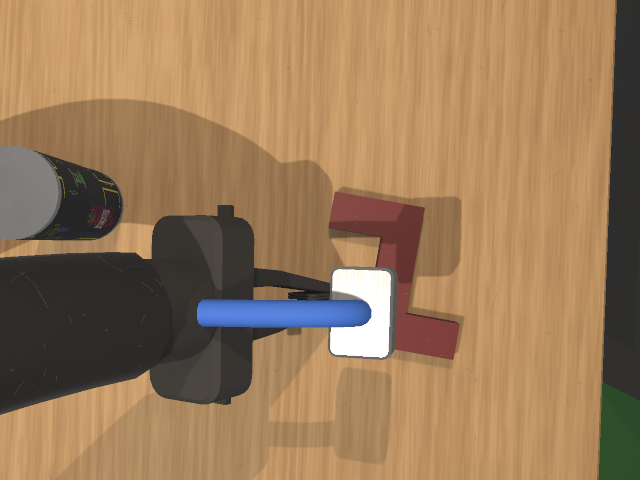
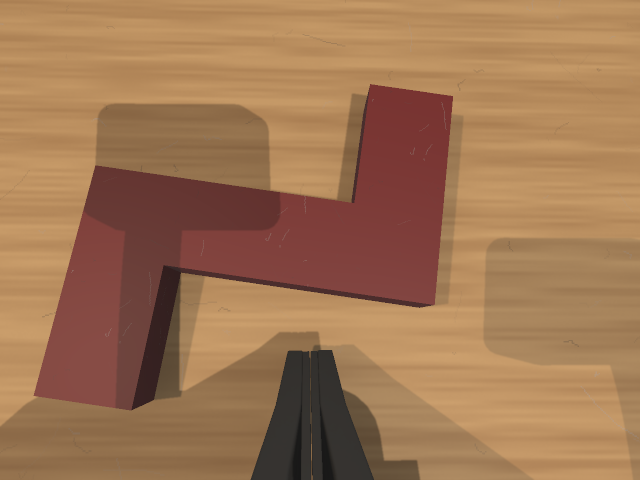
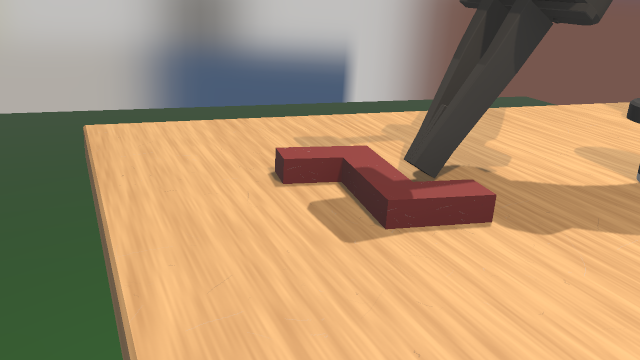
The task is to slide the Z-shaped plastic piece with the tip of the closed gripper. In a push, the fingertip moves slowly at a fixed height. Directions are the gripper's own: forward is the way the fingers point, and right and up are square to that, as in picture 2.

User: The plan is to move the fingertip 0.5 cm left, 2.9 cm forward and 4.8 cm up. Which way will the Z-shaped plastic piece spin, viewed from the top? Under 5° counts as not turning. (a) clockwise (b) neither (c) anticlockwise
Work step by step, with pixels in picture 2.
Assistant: The push goes from [310, 383] to [292, 198].
In picture 2, it goes mostly up.
The center of mass is at [263, 239].
The push's line passes right of the center of mass.
Pushing up, right of the center of mass, turns it counterclockwise.
Answer: c
